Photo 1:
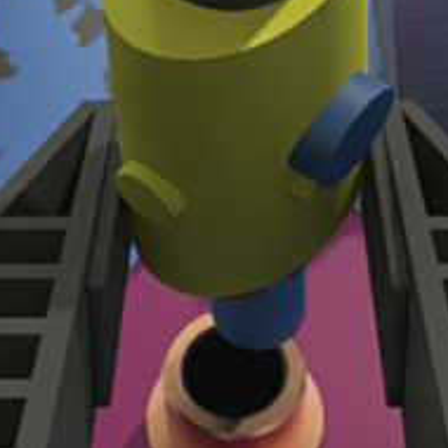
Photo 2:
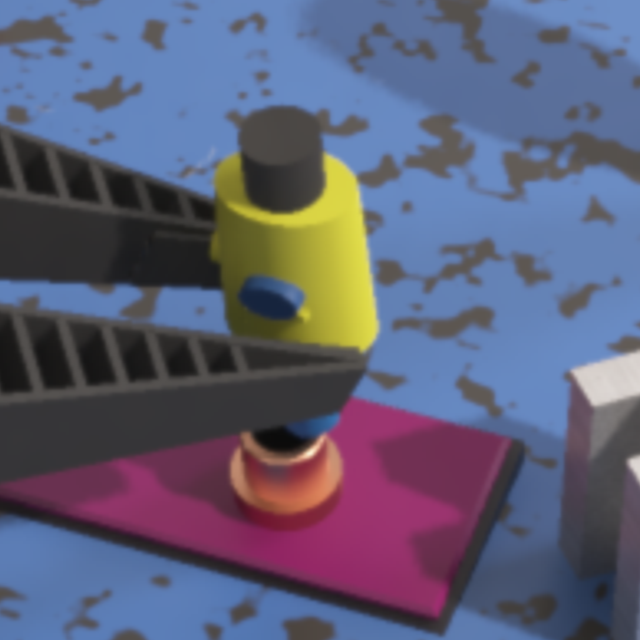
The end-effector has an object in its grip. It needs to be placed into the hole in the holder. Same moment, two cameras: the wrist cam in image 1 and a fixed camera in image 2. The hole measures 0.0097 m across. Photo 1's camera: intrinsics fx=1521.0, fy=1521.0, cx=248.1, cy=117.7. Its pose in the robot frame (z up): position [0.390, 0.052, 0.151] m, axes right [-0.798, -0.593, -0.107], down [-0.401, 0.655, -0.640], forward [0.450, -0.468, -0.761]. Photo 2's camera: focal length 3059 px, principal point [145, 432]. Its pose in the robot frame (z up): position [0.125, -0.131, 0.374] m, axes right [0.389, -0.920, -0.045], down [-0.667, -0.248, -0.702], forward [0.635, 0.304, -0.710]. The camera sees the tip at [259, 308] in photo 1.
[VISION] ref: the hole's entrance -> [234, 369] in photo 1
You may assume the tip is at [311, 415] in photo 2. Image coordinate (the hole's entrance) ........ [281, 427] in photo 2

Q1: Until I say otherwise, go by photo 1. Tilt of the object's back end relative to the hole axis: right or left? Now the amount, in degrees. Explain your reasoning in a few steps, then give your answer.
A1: Tip at [259, 308]
30 mm back along its center line: [247, 135]
If it were straight, that would be at [261, 132]
The difference has a component of 13.4 px left
At about 12.25 px/mm, that's 13.4 / 12.25 = 1.1 mm
Its back end leans asin(1.1 / 30) = 2° that way, so its tip points right
Answer: left, 2°

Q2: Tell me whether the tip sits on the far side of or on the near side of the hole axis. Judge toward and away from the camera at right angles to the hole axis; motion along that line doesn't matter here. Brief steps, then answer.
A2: Photo 1: tip at [259, 308], hole at [234, 369]
Photo 2: tip at [311, 415], hole at [281, 427]
Let g be the gap along the axis, d the offset away from photo 1's camera, and s the offset to the right in photo 1
s ≈ 2.4 mm
In photo 1 it looks 5.9 mm out along the axis: 0.44 g + 0.9 d - 0.02 s = 5.9
In photo 2 it looks 1.3 mm out along the axis: 0.61 g + 0.15 d - 0.78 s = 1.3
Solving: g = 4.1 mm, d = 4.6 mm
Answer: far side
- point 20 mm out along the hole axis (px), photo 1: [232, 267]
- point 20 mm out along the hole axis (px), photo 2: [274, 349]
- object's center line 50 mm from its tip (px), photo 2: [287, 201]
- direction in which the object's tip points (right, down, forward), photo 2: [0.11, 0.63, 0.77]
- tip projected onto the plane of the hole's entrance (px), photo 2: [313, 431]
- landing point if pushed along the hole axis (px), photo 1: [258, 328]

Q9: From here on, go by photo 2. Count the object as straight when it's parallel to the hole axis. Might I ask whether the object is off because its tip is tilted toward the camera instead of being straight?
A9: Yes

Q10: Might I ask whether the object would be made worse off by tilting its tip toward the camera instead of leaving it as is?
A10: Yes

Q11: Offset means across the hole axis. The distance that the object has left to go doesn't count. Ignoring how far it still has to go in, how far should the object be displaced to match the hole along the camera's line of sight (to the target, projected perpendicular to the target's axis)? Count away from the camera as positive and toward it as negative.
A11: +1.5 mm

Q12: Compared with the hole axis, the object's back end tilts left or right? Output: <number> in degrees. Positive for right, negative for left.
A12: -1
